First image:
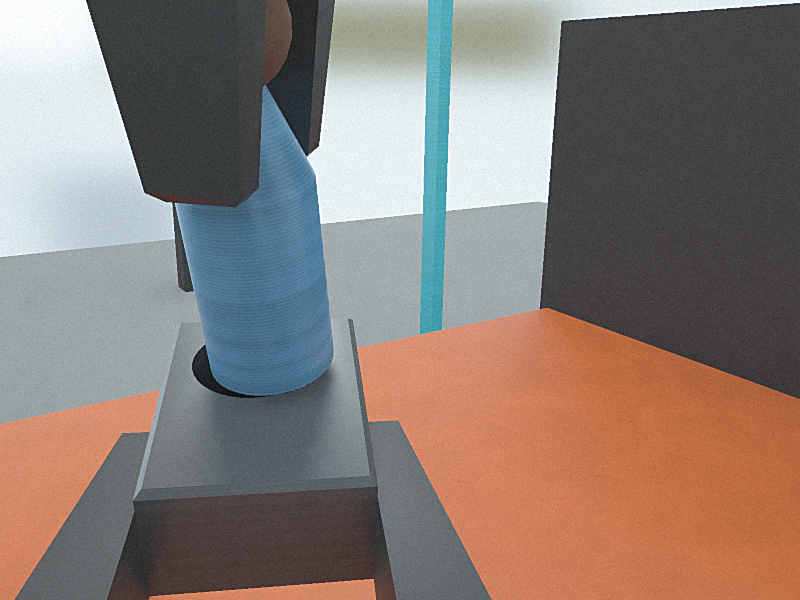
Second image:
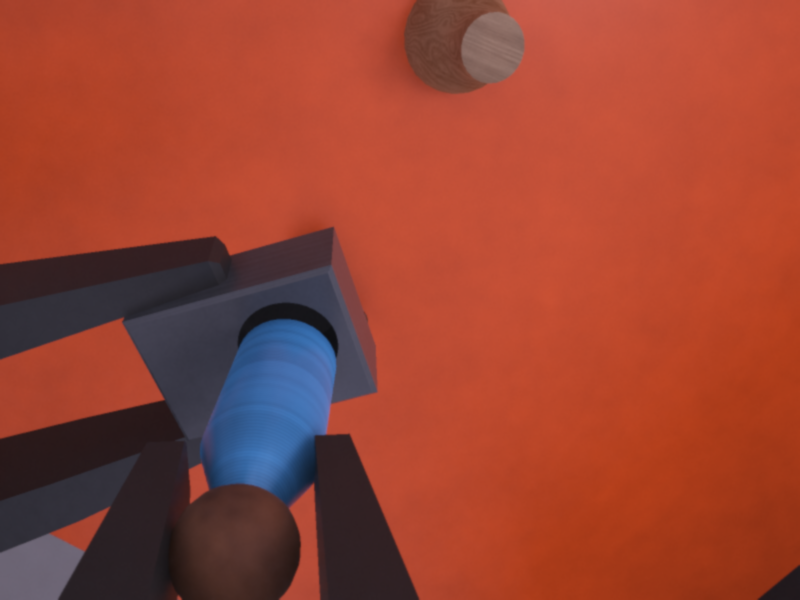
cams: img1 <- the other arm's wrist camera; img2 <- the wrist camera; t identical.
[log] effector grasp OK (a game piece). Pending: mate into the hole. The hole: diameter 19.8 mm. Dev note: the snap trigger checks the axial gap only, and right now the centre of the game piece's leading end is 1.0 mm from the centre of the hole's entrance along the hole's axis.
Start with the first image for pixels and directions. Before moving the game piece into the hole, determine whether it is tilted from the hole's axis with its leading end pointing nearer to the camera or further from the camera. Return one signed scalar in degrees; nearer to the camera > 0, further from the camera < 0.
-1

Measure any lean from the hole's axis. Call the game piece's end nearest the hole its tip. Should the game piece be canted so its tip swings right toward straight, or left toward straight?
Left

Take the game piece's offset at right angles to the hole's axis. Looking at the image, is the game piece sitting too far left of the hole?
No

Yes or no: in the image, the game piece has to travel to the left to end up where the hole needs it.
Yes

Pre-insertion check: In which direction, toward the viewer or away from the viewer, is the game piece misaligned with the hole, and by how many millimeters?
Toward the viewer, 1.3 mm
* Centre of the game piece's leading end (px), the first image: (273, 359)
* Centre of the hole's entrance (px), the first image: (255, 360)
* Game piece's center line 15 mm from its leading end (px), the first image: (260, 278)
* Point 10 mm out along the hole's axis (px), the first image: (251, 307)
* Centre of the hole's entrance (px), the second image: (288, 346)
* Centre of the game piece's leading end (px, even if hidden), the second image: (287, 362)
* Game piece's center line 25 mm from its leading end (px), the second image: (266, 436)
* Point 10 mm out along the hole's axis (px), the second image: (283, 375)
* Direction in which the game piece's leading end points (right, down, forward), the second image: [0.00, -0.42, 0.91]
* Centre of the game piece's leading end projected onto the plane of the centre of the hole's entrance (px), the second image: (287, 359)
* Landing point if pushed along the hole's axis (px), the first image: (273, 364)
